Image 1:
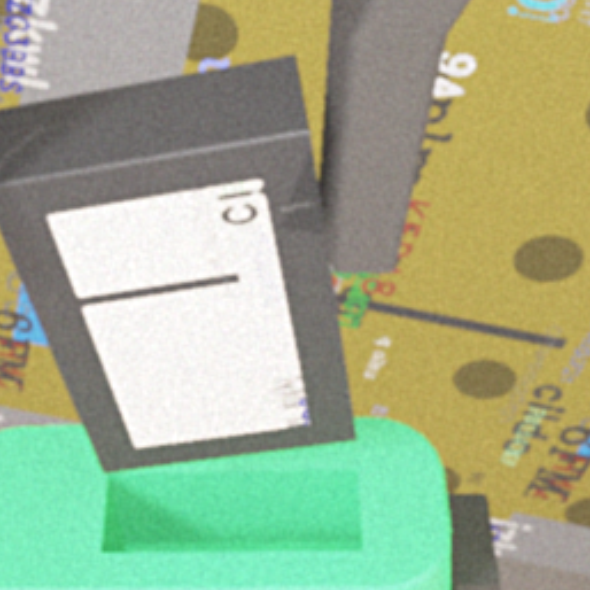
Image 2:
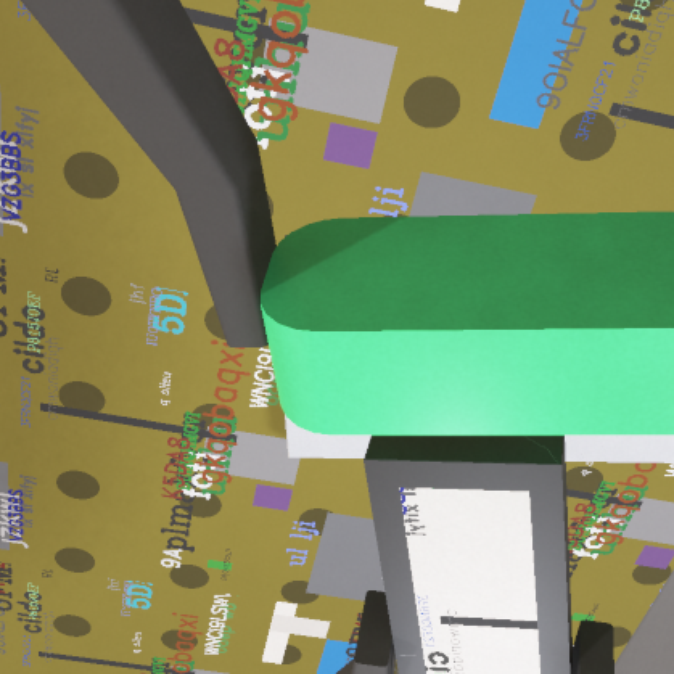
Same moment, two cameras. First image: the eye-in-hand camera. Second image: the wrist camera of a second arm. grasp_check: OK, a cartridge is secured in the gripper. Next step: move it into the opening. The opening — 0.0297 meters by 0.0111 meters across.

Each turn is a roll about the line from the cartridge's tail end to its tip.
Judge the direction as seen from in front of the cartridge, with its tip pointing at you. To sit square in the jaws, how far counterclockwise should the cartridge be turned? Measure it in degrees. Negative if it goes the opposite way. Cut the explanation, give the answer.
+3
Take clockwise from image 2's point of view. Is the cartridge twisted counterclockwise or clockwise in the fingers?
clockwise
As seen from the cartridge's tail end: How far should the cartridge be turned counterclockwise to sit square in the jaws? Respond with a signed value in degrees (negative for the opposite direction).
-3
